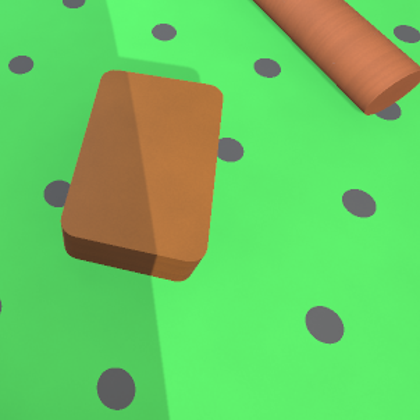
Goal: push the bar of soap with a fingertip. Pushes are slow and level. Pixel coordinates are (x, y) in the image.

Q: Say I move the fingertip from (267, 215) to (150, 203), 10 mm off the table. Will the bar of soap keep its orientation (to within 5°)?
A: No
